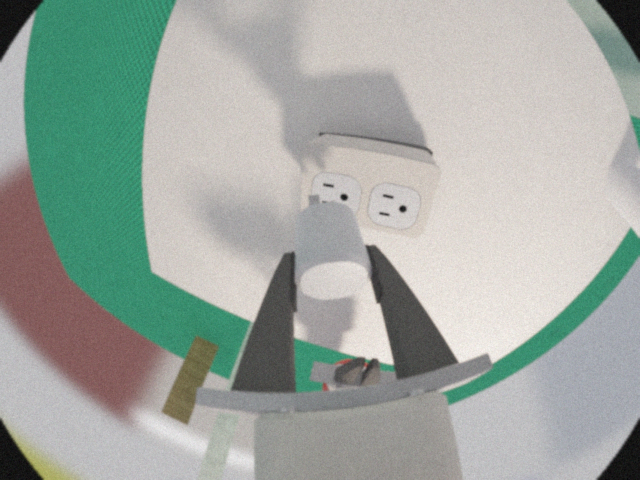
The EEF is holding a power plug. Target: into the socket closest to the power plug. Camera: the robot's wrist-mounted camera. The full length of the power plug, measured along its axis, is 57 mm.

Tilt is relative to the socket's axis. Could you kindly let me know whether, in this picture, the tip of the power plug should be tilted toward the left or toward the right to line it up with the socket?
The tip should be tilted toward the right.
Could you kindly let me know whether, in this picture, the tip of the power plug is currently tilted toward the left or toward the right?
The tip is tilted toward the left.
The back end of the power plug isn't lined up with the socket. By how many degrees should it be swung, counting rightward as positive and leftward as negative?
-21°
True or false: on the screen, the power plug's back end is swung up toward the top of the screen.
False
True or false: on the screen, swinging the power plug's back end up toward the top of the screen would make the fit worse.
False
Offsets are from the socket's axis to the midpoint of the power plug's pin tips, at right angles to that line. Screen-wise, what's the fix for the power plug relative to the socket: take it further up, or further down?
Take it further down on the screen.
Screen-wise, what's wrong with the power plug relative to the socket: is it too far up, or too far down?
It's too far up on the screen.
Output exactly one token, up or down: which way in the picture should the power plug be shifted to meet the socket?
down
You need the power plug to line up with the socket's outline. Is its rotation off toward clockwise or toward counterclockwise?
It's off toward counterclockwise.
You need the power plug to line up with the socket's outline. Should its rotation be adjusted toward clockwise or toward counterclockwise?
It should be adjusted toward clockwise.
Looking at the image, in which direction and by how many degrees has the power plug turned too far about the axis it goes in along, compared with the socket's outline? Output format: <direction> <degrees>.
counterclockwise 6
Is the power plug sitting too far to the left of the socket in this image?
Yes
